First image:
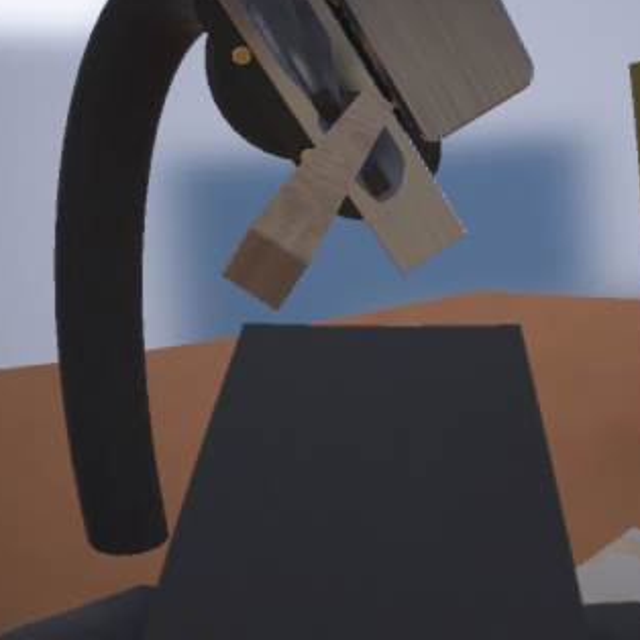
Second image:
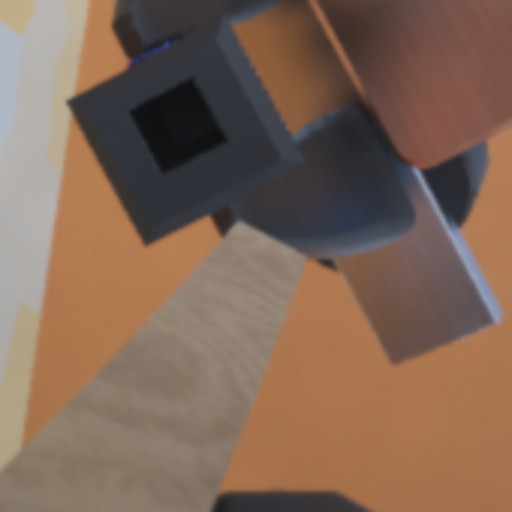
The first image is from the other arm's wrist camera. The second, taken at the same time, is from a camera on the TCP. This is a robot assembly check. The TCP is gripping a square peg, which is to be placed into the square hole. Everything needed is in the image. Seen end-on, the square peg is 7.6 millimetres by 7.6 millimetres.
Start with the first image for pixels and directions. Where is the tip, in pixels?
(263, 270)
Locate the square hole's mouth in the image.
(401, 416)
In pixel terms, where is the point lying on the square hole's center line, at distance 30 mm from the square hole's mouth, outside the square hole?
(404, 246)
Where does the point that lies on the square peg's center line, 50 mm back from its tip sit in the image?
(345, 148)
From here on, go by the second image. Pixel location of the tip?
(254, 270)
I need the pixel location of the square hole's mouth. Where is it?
(177, 126)
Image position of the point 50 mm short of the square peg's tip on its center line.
(142, 449)
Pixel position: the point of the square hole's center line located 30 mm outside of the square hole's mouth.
(155, 155)
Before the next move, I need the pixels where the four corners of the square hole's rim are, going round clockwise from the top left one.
(127, 111), (192, 77), (227, 141), (162, 175)
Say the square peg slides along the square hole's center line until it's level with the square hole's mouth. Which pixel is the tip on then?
(253, 231)
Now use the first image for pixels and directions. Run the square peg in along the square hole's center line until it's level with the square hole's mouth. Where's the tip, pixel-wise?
(219, 395)
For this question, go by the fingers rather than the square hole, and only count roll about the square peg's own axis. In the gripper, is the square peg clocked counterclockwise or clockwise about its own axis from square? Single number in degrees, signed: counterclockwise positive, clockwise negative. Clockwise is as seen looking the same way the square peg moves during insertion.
-28
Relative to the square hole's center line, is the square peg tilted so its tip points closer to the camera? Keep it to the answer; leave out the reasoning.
Yes
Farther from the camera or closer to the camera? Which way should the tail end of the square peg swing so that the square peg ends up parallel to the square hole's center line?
Closer
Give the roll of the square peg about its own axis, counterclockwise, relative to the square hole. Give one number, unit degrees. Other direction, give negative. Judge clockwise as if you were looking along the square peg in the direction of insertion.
33
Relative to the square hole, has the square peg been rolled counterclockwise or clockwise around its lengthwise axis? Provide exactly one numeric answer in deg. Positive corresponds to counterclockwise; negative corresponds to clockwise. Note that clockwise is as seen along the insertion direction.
33
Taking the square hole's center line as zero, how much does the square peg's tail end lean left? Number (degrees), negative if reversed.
-6
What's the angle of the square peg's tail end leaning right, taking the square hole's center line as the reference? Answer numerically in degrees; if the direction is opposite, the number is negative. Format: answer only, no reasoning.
6
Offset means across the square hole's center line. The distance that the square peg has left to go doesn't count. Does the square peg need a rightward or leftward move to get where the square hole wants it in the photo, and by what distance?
Rightward, 15 mm
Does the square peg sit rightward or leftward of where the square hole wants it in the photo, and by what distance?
Leftward, 15 mm
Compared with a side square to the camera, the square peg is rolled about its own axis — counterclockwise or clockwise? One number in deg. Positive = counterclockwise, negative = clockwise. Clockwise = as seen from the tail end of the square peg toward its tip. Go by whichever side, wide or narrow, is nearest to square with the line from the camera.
-1
